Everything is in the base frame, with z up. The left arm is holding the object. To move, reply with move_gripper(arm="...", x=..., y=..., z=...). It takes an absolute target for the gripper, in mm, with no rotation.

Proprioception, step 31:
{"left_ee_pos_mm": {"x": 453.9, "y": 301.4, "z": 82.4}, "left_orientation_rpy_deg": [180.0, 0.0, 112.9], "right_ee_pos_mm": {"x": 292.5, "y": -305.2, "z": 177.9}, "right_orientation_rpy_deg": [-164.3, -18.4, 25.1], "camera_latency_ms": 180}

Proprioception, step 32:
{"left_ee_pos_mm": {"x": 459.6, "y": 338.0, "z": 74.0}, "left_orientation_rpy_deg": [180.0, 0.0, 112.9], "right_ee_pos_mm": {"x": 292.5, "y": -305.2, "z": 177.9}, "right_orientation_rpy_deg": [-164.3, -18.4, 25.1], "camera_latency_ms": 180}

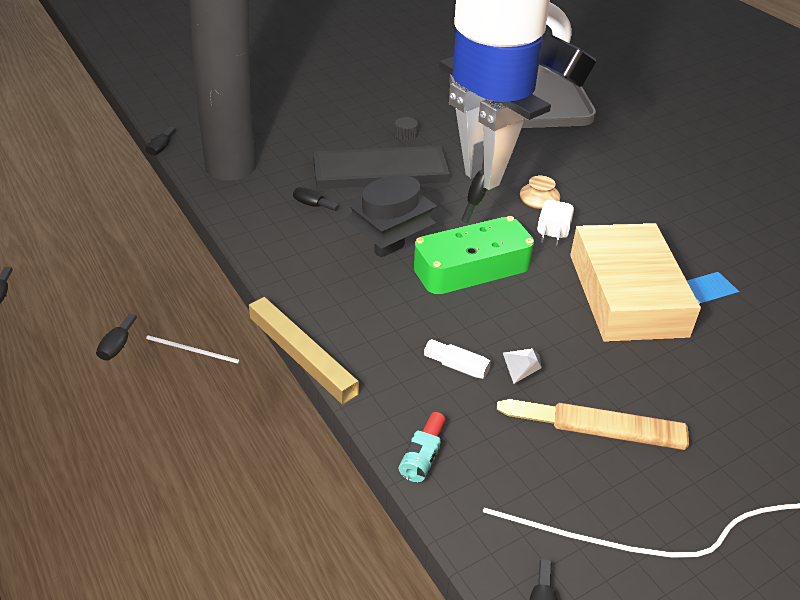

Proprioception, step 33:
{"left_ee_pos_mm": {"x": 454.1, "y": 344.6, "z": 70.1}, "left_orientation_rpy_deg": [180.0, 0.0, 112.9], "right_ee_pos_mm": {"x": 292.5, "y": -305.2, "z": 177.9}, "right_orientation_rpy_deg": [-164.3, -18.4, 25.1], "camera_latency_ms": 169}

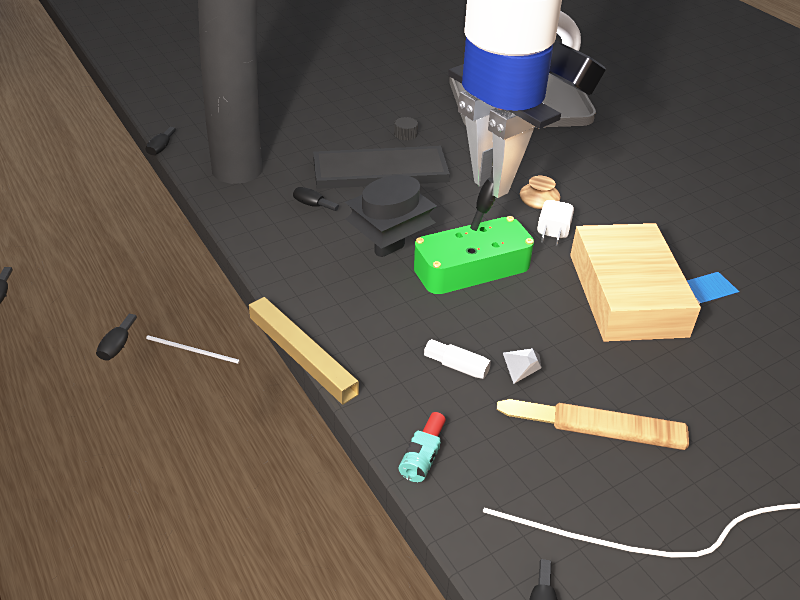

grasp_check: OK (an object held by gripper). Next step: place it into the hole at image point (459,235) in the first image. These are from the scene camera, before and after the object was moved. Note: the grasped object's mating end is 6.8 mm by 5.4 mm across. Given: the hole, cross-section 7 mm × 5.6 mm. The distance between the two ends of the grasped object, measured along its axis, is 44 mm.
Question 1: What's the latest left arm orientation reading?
[180.0, 0.0, 112.9]
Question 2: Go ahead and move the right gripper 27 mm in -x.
move_gripper(arm="right", x=265.5, y=-305.2, z=177.9)
